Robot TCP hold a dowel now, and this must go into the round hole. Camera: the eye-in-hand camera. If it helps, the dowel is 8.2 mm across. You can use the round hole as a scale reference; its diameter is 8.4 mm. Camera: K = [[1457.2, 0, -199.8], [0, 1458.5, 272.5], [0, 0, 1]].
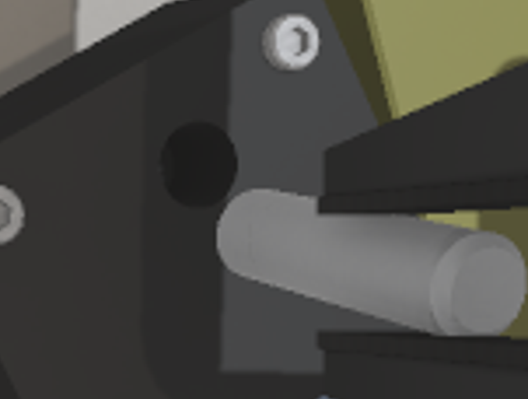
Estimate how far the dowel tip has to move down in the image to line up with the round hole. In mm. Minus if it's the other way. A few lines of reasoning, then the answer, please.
Leading end at (250, 231), round hole at (198, 164)
Gap along the axis ≈ 8.2 mm
Pushed straight in, it lands at (203, 229)
Its miss has a component of 64.8 px down in the image
Scale that way ≈ 10.39 px/mm
Offset = 64.8 / 10.39 = 6.2 mm
So: -6.2
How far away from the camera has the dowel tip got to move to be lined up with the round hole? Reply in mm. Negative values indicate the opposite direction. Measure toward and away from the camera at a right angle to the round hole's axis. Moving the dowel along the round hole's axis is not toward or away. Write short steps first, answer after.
Leading end at (250, 231), round hole at (198, 164)
Gap along the axis ≈ 8.2 mm
Pushed straight in, it lands at (203, 229)
Its miss has a component of 6.2 px farther from the camera
Scale that way ≈ 9.28 px/mm
Offset = 6.2 / 9.28 = 0.7 mm
So: -0.7
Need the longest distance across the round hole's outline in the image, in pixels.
87 px
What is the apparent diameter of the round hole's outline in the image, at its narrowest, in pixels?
77 px
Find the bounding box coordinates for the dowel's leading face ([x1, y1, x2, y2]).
[220, 198, 280, 265]
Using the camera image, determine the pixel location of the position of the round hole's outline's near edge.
(159, 164)
